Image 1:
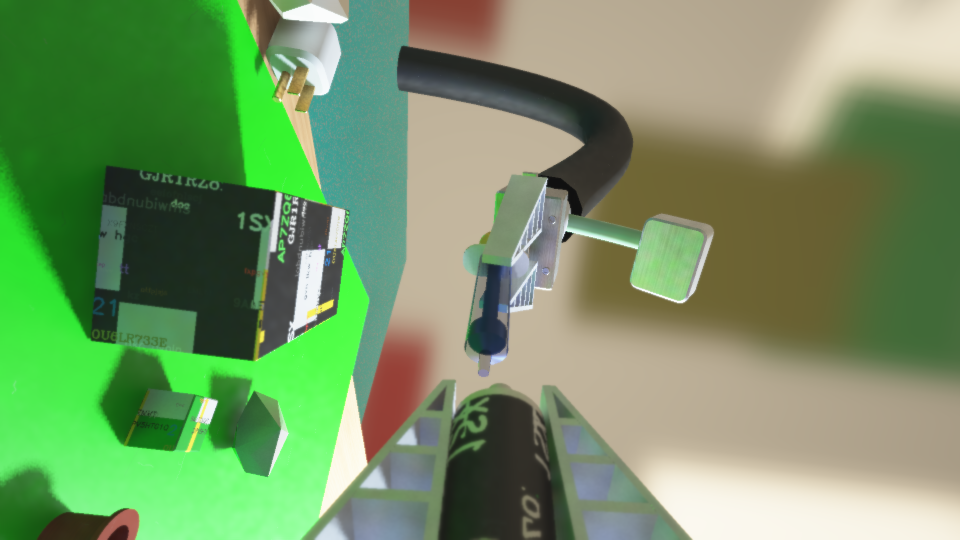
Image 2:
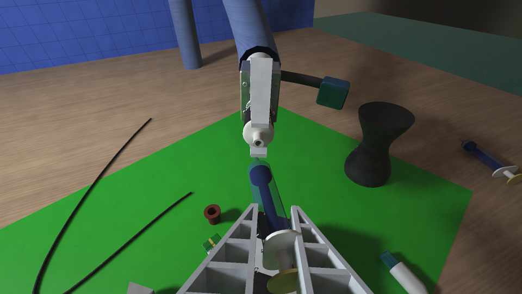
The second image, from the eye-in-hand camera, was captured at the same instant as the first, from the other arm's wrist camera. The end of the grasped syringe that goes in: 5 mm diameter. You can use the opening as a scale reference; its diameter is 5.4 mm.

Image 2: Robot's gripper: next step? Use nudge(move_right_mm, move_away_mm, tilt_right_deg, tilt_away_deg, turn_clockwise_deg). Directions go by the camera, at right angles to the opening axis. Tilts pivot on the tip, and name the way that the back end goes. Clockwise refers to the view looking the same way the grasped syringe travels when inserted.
nudge(1.6, -6.3, -10, 0, 0)
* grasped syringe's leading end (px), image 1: (483, 373)
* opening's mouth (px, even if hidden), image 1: (500, 393)
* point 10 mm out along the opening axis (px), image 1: (500, 375)
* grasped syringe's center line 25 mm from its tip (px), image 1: (488, 328)
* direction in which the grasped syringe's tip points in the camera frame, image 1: [-0.08, 0.53, -0.84]
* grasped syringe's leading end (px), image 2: (256, 158)
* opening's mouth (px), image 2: (258, 143)
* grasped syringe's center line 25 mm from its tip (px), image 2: (262, 180)
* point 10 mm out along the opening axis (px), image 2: (258, 150)
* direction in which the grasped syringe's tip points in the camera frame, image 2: [-0.19, -0.57, 0.80]
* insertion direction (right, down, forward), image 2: [-0.01, -0.58, 0.82]
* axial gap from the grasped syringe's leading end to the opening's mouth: 12.3 mm
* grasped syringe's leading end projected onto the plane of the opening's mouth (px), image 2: (256, 149)
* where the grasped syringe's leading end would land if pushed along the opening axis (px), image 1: (481, 395)
